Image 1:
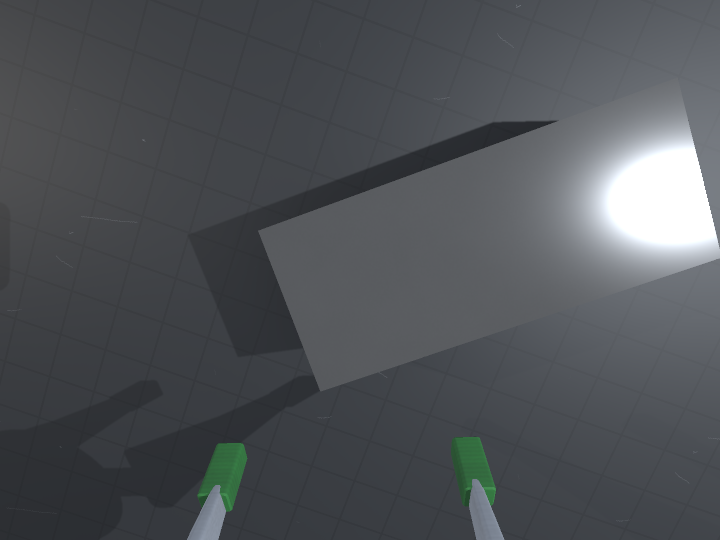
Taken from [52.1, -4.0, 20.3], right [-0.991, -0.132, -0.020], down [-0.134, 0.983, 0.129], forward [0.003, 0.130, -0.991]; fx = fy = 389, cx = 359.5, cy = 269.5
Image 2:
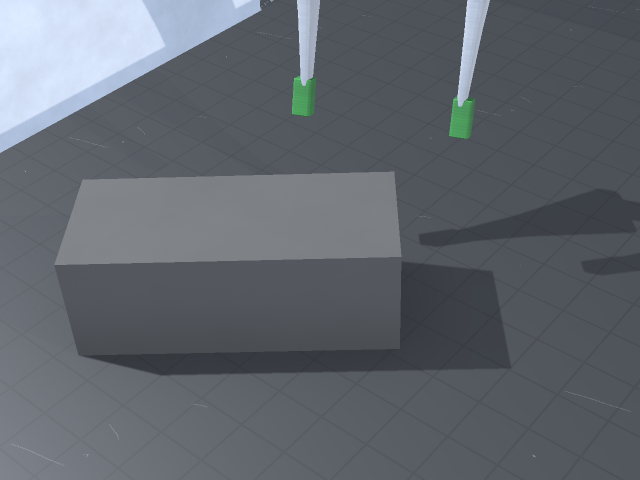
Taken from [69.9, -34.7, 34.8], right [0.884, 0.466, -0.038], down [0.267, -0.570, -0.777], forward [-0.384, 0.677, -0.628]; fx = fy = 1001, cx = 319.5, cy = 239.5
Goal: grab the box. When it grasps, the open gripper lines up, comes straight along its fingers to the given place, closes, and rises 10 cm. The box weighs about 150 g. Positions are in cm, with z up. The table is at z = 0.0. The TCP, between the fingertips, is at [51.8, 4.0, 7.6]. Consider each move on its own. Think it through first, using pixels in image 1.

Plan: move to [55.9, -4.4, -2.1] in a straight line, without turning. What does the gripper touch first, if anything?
Path of the gripper's tip: [347, 448] to [303, 203]
Height above the table: 7.6 cm to -2.1 cm
After 3.4 cm, a finger hits the box at [423, 350].
Answer: The box

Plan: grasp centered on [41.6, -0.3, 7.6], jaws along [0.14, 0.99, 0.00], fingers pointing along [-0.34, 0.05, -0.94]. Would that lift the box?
Open fingertips: [626, 464] and [706, 266]
Their height above the table: 7.6 cm
Way in: clear.
Between the pads: nothing. They close 1.8 cm short of it.
Answer: No.
